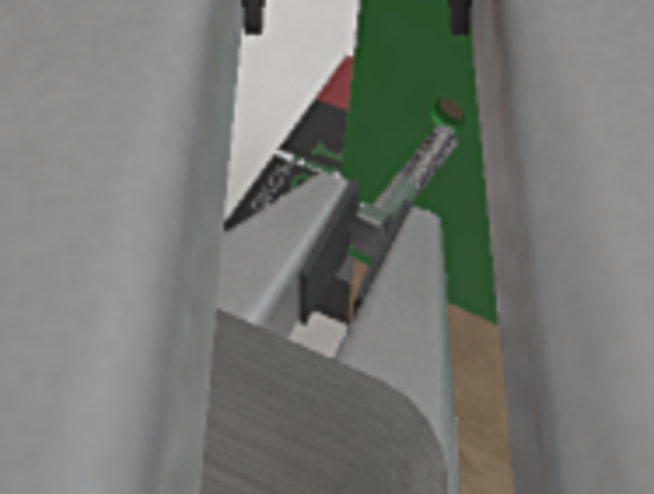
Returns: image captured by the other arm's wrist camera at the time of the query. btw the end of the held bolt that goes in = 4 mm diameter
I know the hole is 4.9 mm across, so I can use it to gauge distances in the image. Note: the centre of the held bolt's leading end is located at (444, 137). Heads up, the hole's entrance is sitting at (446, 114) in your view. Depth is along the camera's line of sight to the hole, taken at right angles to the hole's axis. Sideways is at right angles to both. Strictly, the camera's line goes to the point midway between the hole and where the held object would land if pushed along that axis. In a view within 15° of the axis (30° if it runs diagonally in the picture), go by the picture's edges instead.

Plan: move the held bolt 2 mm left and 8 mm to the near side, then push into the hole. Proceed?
Not yet. That move goes the wrong way. Swing the held bolt's back end 2° right and 3° to the far side, pivoting on its tip. Move the held bolt 2 mm left and 8 mm to the far side. Then push it straight in.
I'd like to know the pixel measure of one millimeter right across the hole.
6.5
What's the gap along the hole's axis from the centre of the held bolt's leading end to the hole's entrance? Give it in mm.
12 mm
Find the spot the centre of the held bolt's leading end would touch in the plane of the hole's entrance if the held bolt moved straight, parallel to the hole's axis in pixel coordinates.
(476, 90)
